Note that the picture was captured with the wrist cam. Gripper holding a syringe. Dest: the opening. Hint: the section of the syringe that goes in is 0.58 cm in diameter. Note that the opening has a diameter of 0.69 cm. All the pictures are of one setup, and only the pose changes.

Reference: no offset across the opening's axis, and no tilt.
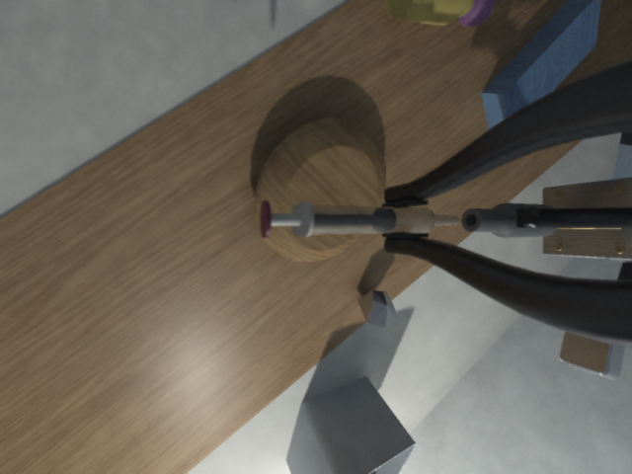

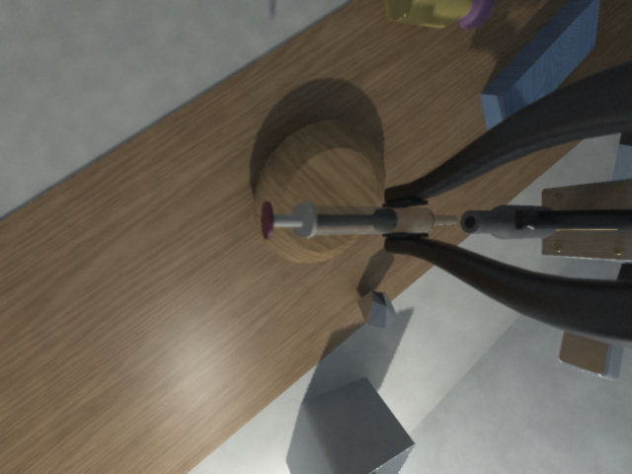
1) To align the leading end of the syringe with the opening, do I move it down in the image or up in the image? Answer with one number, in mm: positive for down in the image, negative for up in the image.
1.2
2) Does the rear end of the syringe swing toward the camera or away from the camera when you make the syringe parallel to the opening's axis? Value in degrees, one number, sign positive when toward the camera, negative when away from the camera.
-2
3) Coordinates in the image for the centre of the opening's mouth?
(469, 222)
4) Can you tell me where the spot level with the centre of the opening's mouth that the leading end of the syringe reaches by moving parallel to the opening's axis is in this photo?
(468, 219)
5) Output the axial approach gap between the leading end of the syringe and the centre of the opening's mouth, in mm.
10.4

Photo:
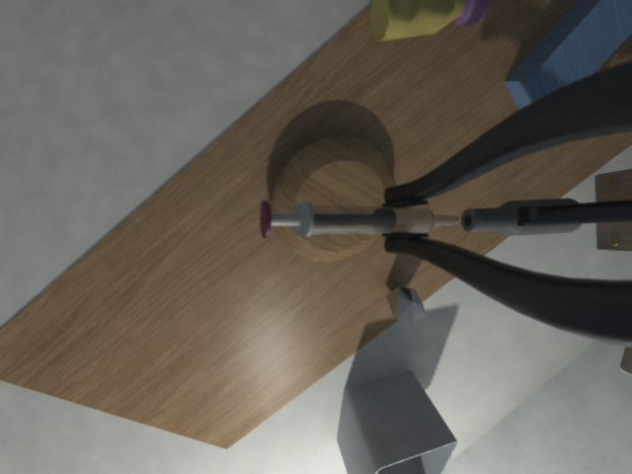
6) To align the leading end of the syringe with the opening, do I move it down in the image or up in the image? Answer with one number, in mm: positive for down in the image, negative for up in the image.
0.6
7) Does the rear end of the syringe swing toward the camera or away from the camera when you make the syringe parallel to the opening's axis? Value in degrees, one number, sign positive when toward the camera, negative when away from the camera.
-15
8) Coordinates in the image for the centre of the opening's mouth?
(467, 220)
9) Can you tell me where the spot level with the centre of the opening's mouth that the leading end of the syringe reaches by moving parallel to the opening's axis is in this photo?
(474, 219)
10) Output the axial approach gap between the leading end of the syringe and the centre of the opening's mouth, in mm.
10.7

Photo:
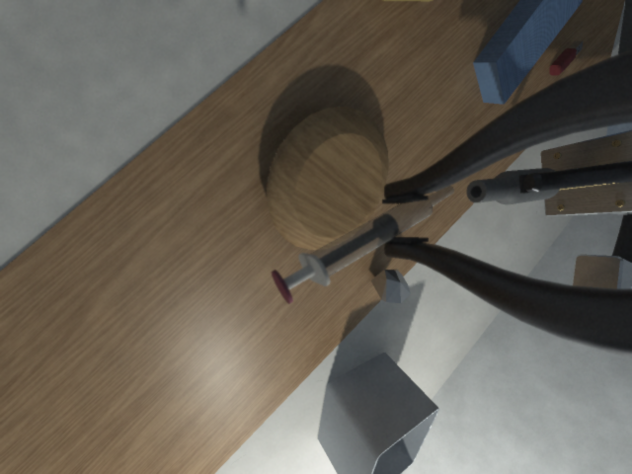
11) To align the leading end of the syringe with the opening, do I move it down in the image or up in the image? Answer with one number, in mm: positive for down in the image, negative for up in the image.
2.6
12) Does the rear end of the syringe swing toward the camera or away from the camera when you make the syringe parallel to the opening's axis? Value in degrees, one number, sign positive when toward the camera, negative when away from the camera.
-1
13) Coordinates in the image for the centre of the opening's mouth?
(476, 191)
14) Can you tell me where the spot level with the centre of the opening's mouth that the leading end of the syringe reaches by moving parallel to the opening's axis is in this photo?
(479, 186)
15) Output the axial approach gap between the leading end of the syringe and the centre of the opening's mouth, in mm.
22.0

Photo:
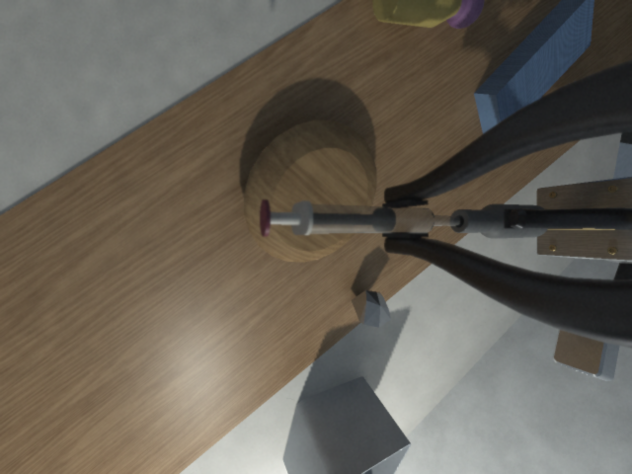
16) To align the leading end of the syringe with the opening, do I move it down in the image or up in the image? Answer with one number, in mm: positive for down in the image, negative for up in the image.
0.2
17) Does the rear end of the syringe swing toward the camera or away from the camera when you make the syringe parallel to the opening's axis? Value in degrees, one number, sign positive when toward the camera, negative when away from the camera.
0
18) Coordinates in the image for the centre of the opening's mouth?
(458, 221)
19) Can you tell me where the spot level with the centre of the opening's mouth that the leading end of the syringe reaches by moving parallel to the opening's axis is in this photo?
(463, 220)
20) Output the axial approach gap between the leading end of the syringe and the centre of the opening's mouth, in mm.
5.1

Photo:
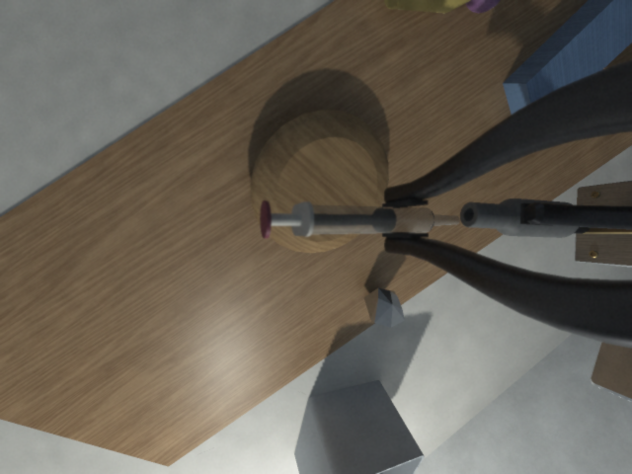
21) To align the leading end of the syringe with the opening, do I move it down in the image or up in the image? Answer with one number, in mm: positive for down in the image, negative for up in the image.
-3.2
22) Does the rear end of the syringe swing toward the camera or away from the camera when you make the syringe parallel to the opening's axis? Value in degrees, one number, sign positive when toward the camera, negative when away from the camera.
-9
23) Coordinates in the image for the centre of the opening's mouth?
(468, 214)
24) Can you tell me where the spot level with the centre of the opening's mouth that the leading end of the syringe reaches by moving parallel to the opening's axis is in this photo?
(460, 220)
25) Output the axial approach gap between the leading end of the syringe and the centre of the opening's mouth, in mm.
2.8

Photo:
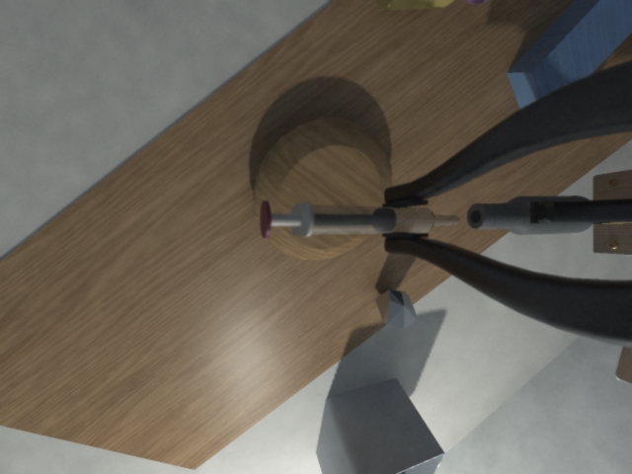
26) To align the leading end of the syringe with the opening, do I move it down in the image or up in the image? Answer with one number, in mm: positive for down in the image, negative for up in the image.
-1.7
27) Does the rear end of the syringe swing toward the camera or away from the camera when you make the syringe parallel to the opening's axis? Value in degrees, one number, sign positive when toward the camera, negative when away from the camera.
-11
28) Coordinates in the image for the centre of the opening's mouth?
(475, 216)
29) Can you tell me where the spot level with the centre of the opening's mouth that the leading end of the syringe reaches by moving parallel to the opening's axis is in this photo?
(462, 220)
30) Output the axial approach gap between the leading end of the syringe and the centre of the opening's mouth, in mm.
3.8
